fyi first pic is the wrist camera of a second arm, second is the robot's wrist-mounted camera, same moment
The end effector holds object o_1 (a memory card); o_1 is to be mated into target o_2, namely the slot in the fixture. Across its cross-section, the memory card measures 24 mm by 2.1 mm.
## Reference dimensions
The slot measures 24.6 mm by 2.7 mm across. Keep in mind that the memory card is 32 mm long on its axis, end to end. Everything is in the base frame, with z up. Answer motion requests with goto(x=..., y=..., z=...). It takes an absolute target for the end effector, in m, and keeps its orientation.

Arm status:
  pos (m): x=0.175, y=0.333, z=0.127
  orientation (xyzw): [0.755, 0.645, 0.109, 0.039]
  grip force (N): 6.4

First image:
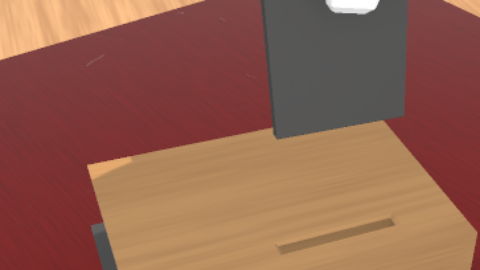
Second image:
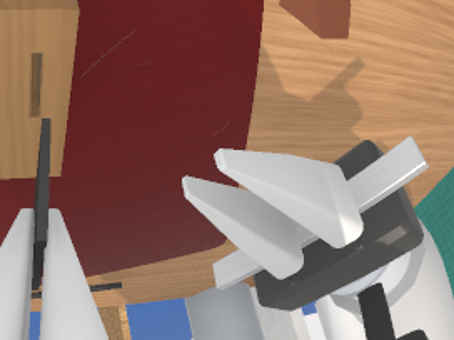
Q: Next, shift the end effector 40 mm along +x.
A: goto(x=0.215, y=0.333, z=0.127)
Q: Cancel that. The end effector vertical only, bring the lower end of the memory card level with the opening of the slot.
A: goto(x=0.175, y=0.333, z=0.102)
